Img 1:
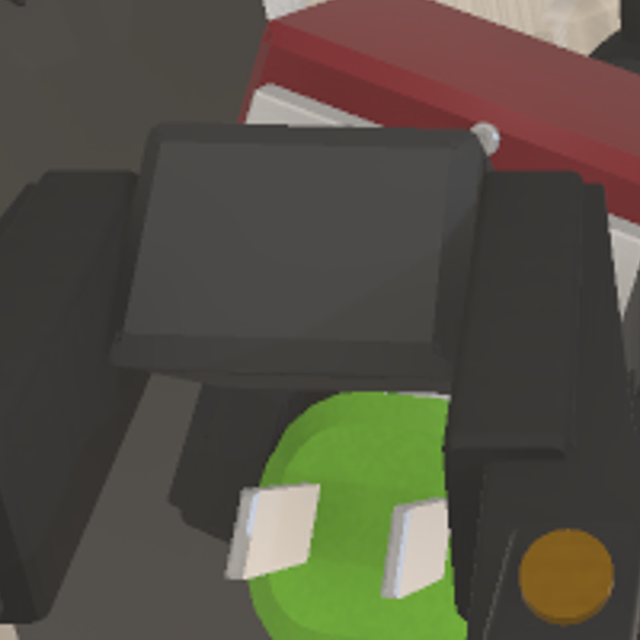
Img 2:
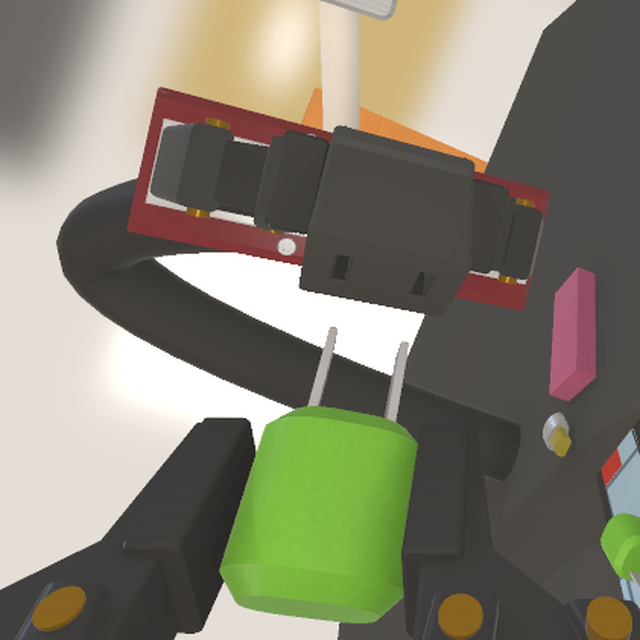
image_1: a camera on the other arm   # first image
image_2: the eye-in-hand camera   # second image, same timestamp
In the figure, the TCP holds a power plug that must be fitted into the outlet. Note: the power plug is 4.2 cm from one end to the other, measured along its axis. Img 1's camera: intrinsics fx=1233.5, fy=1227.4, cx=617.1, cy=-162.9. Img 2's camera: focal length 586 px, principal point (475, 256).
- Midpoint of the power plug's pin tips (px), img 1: (317, 543)
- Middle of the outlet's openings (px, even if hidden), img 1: (363, 286)
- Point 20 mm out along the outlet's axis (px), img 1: (405, 313)
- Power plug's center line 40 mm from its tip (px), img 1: (430, 515)
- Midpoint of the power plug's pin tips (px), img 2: (368, 341)
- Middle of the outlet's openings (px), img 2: (382, 278)
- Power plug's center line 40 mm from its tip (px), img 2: (312, 592)
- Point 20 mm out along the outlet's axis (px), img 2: (364, 399)
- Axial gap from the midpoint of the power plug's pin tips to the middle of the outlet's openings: 1.2 mm
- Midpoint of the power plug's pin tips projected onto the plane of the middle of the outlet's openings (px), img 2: (369, 335)
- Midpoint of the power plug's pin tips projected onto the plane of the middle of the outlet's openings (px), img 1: (313, 543)
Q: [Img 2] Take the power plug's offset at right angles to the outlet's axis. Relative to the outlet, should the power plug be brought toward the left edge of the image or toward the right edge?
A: It should be brought toward the right edge.
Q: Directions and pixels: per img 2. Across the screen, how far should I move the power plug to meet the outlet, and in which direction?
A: 0.7 mm to the right
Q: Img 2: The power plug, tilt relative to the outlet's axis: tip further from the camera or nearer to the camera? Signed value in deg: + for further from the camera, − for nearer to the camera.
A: +2
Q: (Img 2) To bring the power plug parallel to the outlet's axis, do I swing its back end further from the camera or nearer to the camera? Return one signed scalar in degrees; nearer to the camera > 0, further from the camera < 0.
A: -2
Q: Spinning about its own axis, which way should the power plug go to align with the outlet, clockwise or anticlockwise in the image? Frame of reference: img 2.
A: It should go clockwise.
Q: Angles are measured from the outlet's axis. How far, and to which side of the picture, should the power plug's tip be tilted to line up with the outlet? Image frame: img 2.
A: 3° to the left
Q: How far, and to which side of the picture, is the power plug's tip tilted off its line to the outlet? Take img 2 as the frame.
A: 3° to the right
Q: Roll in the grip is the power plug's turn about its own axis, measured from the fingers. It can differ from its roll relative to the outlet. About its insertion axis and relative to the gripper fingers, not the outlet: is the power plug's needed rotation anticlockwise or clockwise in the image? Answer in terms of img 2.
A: anticlockwise
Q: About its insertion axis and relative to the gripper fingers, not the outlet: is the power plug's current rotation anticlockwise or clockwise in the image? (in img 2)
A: clockwise
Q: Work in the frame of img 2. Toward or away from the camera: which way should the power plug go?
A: Toward the camera
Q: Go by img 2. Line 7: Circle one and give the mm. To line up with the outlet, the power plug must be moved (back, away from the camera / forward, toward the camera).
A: Forward, toward the camera, 19.4 mm
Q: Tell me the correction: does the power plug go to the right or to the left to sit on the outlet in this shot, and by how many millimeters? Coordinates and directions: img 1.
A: To the right, 2.1 millimeters
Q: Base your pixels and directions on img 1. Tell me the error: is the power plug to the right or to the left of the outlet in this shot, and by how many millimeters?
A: To the left, 2.1 millimeters
